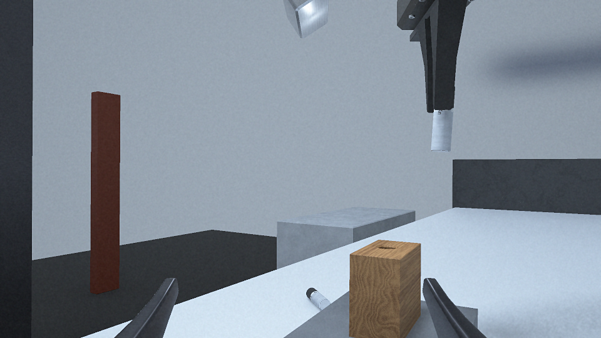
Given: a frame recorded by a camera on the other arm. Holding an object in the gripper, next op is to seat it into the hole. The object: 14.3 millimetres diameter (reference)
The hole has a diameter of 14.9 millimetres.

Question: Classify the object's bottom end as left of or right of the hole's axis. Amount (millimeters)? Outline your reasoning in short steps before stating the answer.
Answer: Leading end at (440, 151), hole at (387, 247)
Gap along the axis ≈ 73.5 mm
Pushed straight in, it lands at (439, 248)
Its miss has a component of 52.8 px right
Scale that way ≈ 1.36 px/mm
Offset = 52.8 / 1.36 = 38.8 mm
So: Right, 38.8 mm
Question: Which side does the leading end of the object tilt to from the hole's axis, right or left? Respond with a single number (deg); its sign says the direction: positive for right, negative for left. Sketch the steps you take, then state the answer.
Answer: Leading end at (440, 151)
20 mm back along its center line: (442, 125)
If it were straight, that would be at (440, 125)
The difference has a component of 1.8 px right
At about 1.38 px/mm, that's 1.8 / 1.38 = 1.3 mm
Its rear end leans asin(1.3 / 20) = 4° that way, so its leading end points left
So: -4
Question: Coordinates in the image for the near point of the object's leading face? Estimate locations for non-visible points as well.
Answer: (441, 150)
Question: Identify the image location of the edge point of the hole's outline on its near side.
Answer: (386, 248)
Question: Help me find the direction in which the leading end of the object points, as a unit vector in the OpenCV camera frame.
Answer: [-0.09, 1.00, -0.04]
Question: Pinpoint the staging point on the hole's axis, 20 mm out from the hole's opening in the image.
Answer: (387, 220)
